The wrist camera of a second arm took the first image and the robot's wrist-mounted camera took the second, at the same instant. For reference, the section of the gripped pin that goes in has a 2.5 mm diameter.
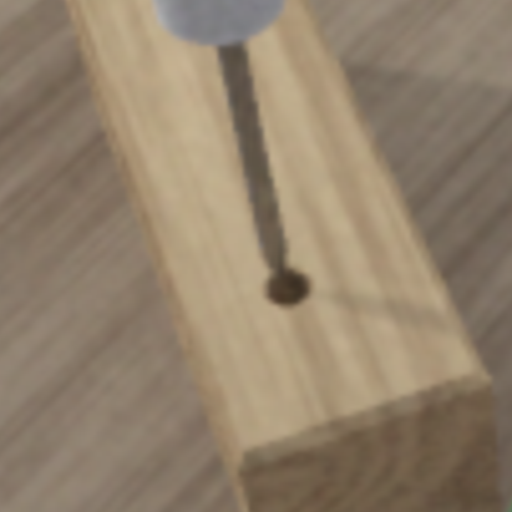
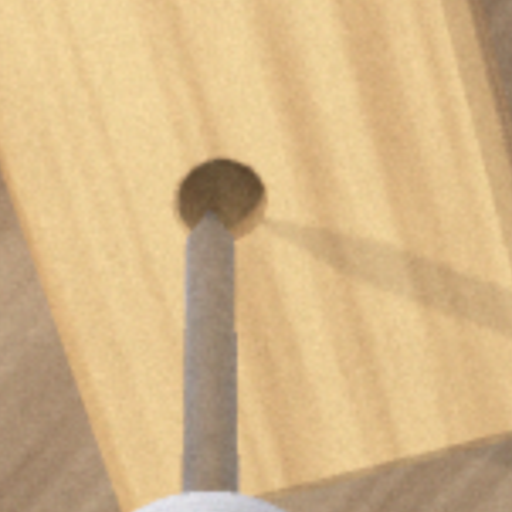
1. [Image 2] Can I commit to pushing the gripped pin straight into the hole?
Yes. It's lined up and straight, so slide it straight in.
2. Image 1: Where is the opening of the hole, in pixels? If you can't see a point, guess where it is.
x=288, y=286
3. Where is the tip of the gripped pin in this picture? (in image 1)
x=279, y=277
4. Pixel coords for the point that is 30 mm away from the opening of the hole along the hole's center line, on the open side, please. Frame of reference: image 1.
x=243, y=68
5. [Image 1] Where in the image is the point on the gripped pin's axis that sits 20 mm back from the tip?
x=250, y=137
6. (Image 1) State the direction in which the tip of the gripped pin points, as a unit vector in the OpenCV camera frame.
[-0.03, 0.64, 0.77]
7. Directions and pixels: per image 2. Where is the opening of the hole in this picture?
x=222, y=203
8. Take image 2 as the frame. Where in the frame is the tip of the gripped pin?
x=210, y=214
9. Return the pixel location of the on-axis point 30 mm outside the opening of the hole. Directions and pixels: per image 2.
x=225, y=505
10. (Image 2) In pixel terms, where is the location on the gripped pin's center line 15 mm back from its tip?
x=210, y=355
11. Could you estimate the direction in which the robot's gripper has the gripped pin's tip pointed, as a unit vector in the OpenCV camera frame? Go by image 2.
[0.00, -0.57, 0.82]
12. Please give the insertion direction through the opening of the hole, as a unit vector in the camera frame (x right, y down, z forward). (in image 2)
[0.00, -0.57, 0.82]
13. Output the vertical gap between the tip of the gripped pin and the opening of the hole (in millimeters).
1 mm
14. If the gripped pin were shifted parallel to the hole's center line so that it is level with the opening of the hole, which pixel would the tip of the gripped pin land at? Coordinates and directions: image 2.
x=210, y=202
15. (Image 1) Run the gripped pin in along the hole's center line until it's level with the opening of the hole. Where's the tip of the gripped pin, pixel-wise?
x=281, y=286
